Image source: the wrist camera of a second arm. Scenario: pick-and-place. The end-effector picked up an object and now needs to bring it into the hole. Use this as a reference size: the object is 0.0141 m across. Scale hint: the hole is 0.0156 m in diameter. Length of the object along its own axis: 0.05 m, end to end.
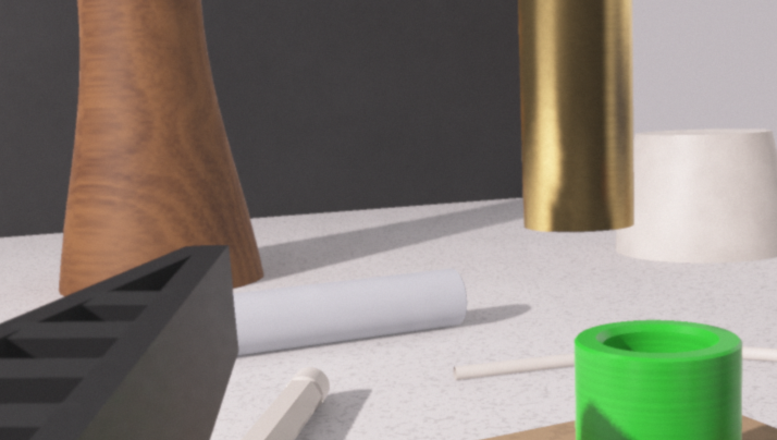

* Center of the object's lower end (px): [578, 225]
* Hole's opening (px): [656, 337]
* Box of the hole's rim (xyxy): [602, 325, 712, 351]
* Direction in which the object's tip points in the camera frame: [0.04, 0.99, 0.16]
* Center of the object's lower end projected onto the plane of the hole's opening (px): [580, 365]
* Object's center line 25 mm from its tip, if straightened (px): [575, 24]
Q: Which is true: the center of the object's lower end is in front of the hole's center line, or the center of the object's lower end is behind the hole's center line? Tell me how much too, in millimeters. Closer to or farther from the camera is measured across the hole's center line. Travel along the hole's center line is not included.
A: In front, 15.6 mm
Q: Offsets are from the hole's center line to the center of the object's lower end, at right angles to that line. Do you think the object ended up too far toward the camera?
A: Yes
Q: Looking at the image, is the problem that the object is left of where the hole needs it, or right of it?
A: It's left of it.
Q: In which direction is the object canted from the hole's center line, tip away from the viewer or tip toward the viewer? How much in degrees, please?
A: 0°
